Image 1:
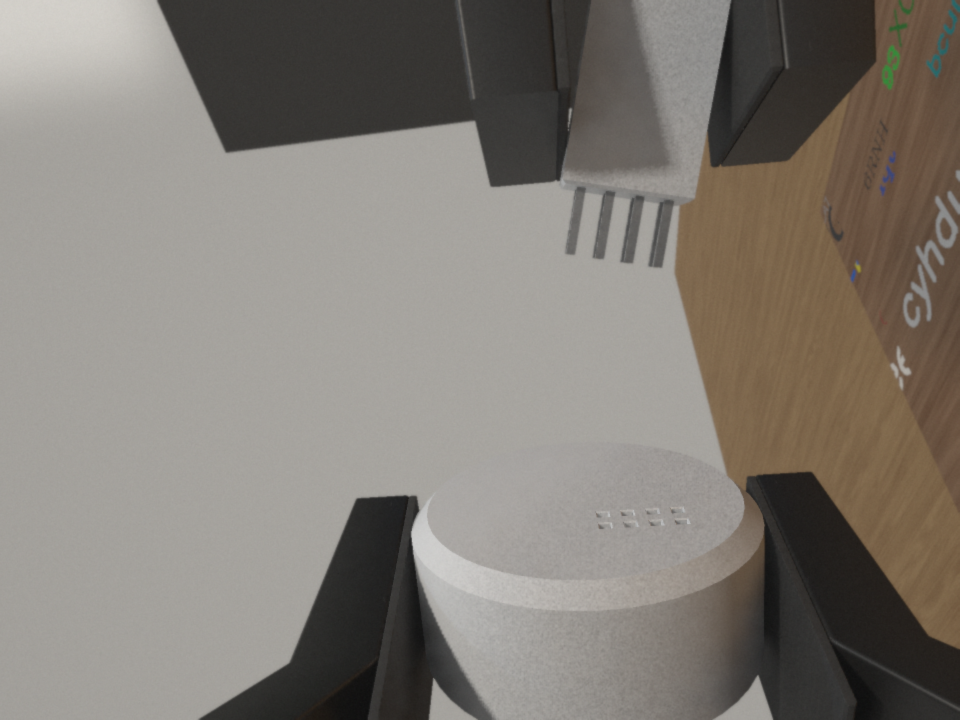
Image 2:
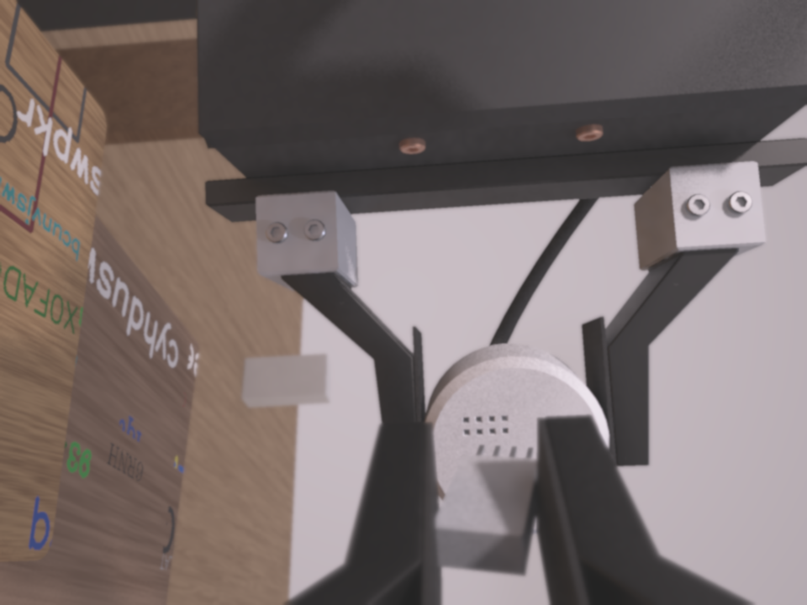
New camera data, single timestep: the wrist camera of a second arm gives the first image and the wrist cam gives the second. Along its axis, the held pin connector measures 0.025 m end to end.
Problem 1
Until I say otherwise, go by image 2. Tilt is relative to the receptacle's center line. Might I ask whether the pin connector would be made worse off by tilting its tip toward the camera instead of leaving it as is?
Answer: Yes
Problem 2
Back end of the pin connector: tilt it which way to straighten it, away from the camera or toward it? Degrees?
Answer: Toward the camera, 6°
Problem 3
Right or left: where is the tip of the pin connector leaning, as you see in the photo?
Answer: right
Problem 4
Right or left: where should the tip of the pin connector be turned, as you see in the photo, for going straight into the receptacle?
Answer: left
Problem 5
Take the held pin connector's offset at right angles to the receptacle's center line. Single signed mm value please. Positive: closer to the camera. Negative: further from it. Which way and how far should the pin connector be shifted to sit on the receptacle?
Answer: -3
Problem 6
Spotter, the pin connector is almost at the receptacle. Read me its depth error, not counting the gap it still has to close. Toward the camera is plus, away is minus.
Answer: +3 mm
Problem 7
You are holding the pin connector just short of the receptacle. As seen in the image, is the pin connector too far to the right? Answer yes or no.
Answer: Yes
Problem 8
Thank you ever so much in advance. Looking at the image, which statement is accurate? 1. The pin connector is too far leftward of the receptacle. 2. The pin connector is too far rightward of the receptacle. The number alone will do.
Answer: 2
